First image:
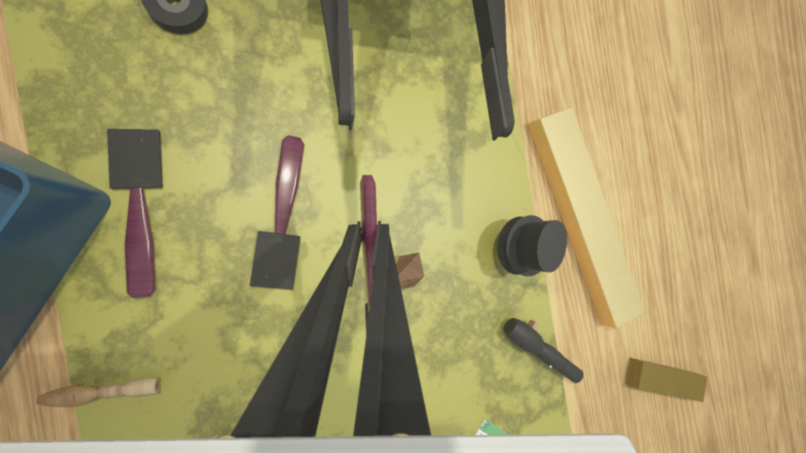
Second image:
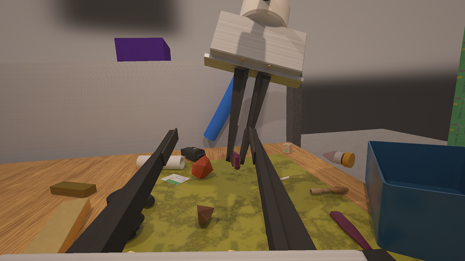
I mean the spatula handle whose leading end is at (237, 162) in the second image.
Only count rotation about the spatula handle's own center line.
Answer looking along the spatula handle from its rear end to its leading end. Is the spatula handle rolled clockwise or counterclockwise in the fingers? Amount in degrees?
16.1° clockwise
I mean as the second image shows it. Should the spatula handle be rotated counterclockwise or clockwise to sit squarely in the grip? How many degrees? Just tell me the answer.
16.1° clockwise
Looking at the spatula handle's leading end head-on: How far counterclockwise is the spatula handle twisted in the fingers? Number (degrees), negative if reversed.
16.1
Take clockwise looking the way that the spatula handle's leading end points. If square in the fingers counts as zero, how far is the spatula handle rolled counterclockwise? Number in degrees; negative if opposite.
-16.1
